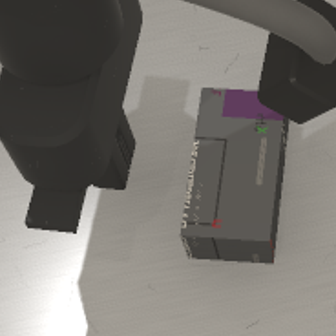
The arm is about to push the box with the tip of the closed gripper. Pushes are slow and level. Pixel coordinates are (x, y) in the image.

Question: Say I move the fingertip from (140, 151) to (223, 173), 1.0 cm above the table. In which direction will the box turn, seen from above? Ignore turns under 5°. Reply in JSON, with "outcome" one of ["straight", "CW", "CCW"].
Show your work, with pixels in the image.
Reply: In the image, it goes mostly right.
The center of mass is at (237, 175).
The push's line passes through the center of mass.
Pushing right, through the center of mass, slides it with almost no turn.
Answer: {"outcome": "straight"}
